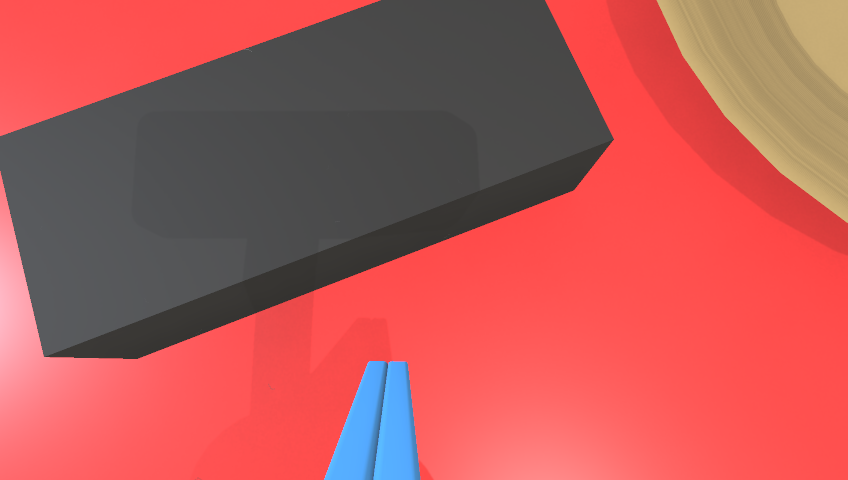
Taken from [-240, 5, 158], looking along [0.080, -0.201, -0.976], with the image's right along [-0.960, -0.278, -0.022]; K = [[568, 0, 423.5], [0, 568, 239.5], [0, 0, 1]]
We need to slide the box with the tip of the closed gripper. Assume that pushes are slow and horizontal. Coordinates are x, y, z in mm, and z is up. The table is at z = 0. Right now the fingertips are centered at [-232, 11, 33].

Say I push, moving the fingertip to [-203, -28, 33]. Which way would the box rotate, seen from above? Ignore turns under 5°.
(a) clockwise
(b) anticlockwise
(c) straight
c

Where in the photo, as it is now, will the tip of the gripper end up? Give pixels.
[317, 179]

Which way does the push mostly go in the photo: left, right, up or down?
up

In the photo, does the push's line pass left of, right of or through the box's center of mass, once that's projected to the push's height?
Through it
